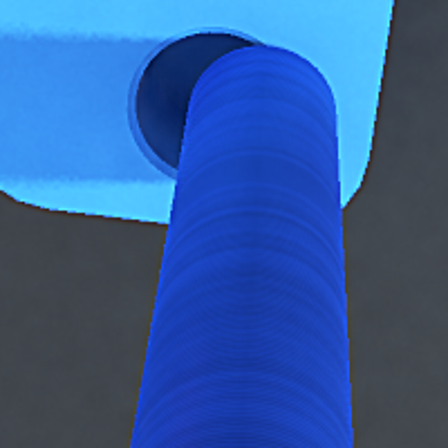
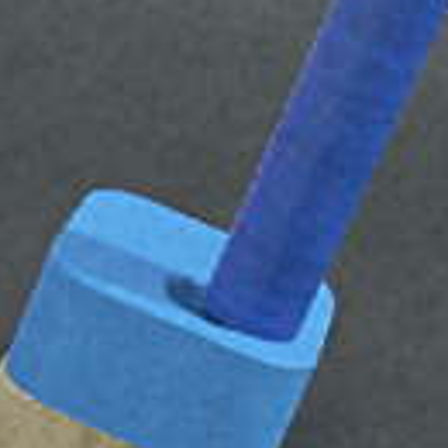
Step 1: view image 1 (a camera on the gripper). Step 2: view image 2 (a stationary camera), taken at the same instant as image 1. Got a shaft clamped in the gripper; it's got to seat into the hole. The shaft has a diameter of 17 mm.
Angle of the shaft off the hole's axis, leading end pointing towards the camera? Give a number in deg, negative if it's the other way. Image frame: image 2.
-2

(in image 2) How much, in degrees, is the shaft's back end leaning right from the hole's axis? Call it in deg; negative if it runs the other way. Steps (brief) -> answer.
Leading end at [249, 315]
50 mm back along its center line: [370, 49]
If it were straight, that would be at [368, 45]
The difference has a component of 2.8 px right
At about 6.33 px/mm, that's 2.8 / 6.33 = 0.4 mm
Its back end leans asin(0.4 / 50) = 0° that way
Answer: 0

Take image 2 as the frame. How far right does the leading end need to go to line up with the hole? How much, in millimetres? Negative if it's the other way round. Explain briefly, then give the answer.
Leading end at [249, 315], hole at [216, 304]
Gap along the axis ≈ 0.4 mm
Pushed straight in, it lands at [248, 318]
Its miss has a component of 34.8 px right
Scale that way ≈ 6.07 px/mm
Offset = 34.8 / 6.07 = 5.7 mm
Answer: -5.7
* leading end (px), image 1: [262, 115]
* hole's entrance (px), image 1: [212, 108]
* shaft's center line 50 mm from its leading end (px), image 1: [249, 335]
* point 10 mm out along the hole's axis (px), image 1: [207, 140]
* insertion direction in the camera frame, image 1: [-0.02, -0.24, 0.97]
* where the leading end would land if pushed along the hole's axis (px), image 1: [262, 114]

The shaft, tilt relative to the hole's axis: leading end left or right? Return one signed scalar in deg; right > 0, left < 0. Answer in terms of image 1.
0
